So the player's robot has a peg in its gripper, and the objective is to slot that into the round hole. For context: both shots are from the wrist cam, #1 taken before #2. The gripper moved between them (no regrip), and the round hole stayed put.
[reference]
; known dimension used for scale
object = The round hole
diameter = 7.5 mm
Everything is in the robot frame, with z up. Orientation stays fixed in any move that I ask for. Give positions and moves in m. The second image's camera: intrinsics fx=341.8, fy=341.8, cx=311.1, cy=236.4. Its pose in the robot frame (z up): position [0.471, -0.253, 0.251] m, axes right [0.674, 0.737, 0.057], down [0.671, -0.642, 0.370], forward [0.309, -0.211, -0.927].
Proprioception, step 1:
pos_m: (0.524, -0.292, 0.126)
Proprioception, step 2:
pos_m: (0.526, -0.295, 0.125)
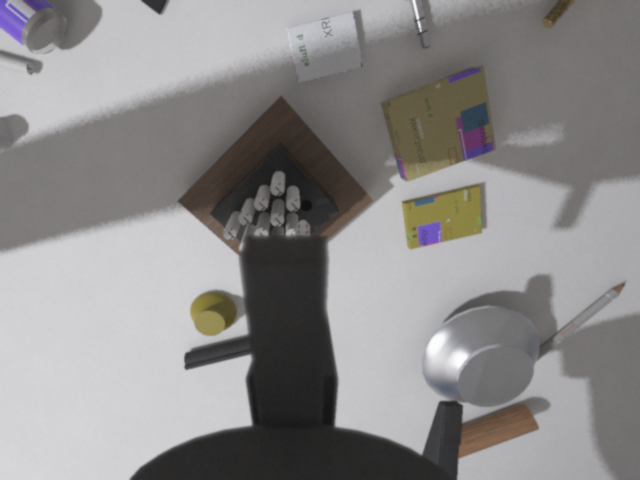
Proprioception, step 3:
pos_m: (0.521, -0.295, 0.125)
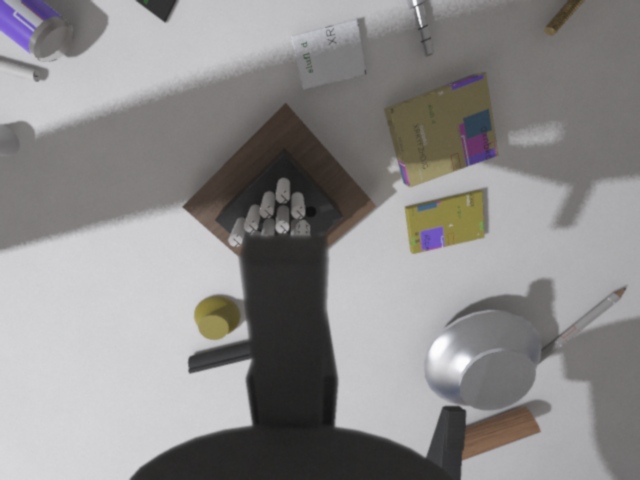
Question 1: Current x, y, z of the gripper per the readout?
(0.521, -0.295, 0.125)
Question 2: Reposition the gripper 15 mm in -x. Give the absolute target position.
(0.506, -0.295, 0.125)
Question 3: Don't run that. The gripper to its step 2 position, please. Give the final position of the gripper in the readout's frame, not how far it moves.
(0.526, -0.295, 0.125)
